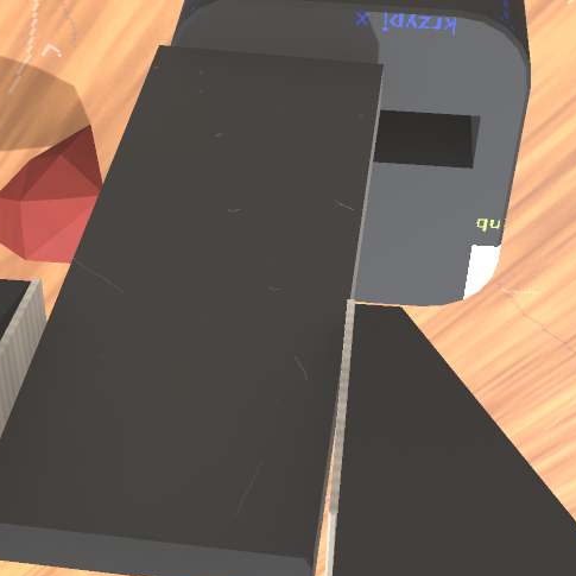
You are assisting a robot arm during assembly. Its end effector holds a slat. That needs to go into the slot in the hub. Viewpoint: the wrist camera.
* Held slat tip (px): (271, 75)
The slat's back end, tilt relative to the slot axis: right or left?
Left
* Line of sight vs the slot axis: 36.5°
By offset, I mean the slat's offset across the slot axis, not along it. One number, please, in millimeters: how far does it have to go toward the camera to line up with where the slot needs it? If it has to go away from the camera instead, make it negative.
-7.7 mm
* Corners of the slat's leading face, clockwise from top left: (159, 44), (383, 63), (380, 106), (163, 86)
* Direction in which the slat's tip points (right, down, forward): [0.12, -0.72, 0.69]
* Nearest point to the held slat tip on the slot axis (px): (361, 139)
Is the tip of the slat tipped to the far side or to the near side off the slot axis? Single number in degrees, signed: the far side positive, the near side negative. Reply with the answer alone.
-0.4
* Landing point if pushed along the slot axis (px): (271, 72)
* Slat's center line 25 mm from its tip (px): (236, 205)
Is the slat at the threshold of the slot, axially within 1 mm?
Yes
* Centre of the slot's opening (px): (361, 135)
